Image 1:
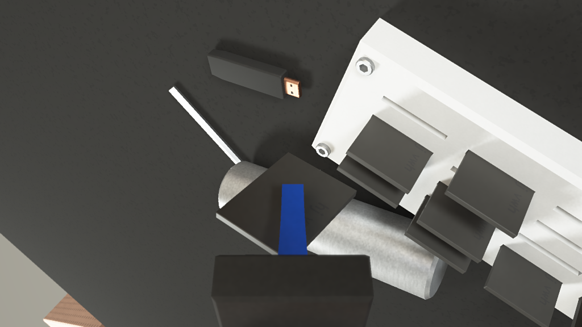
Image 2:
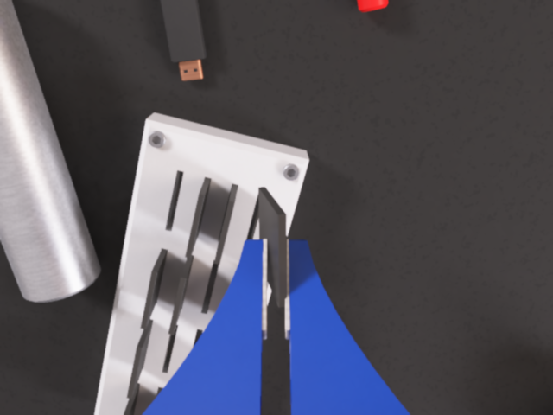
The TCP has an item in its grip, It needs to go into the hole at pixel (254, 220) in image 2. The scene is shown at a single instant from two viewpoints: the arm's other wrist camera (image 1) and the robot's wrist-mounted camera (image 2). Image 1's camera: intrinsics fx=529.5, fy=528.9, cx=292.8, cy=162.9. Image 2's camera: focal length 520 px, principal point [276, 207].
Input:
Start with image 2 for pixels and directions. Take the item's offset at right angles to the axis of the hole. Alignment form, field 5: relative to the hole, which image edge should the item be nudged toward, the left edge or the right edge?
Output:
Left edge
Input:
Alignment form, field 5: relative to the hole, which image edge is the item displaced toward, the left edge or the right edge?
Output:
Right edge
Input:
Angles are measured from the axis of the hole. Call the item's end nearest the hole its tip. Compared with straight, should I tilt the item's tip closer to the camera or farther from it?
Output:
Closer to the camera.
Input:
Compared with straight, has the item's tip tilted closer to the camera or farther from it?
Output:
Farther from the camera.
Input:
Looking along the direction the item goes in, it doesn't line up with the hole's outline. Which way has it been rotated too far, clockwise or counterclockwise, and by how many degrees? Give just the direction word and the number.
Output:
counterclockwise 15
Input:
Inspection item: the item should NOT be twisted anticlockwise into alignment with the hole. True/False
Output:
True
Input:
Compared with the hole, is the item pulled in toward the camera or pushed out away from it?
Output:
Pulled in
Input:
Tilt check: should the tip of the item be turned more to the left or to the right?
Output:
right
